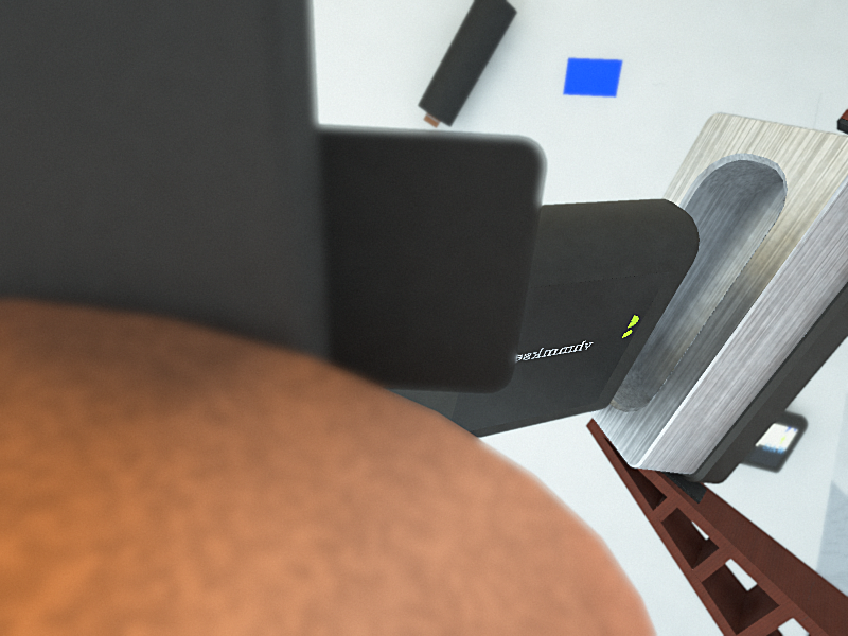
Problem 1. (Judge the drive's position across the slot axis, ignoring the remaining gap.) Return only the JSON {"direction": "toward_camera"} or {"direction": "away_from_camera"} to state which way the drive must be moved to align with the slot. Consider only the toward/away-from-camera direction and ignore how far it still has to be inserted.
{"direction": "toward_camera"}
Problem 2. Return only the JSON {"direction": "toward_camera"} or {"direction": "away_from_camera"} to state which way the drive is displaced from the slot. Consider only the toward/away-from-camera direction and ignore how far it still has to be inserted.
{"direction": "away_from_camera"}
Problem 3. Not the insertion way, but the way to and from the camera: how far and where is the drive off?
2.8 mm too far from the camera
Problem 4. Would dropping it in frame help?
No
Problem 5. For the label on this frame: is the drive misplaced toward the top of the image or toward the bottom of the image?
Bottom
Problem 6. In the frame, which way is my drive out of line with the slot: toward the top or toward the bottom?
bottom
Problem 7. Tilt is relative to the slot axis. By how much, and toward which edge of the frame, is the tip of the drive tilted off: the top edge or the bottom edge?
18.2° toward the top edge
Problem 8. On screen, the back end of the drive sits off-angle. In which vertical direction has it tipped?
Down
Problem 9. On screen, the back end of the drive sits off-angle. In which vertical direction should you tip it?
Up
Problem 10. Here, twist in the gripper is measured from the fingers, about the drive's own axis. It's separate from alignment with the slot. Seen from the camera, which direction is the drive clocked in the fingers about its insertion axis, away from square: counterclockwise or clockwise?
clockwise
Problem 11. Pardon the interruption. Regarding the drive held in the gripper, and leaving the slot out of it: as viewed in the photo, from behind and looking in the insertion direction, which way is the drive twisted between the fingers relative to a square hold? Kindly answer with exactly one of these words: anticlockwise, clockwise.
clockwise
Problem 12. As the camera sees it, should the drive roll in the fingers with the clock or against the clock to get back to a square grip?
against the clock
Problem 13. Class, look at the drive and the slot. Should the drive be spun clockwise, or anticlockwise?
anticlockwise
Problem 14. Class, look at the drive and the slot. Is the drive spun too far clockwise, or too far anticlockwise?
clockwise
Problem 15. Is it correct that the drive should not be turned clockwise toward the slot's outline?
Yes
